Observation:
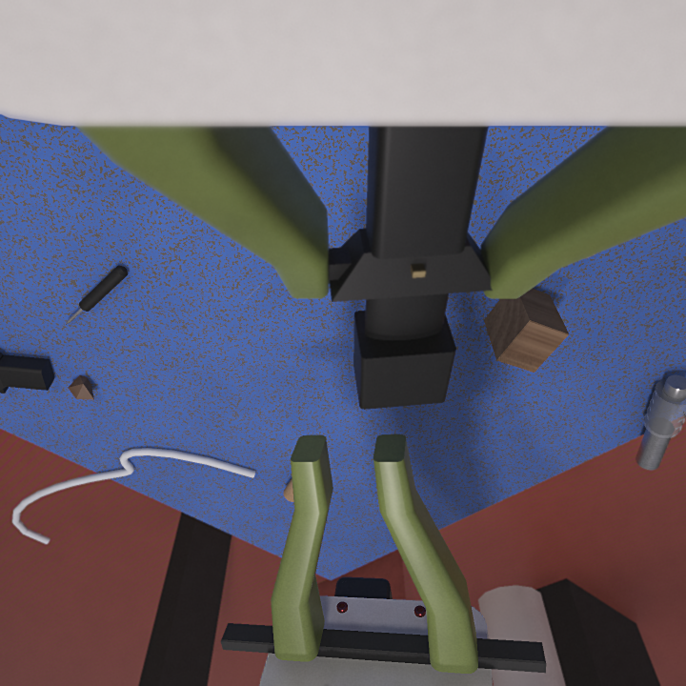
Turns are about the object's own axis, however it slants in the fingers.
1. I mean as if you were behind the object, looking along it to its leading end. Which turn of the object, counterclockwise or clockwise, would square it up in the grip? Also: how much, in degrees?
clockwise, 5.4 deg
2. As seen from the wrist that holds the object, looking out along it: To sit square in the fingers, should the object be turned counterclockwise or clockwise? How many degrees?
clockwise, 5.4 deg
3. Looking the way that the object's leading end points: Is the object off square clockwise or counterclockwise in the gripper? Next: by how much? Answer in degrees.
counterclockwise, 5.4 deg
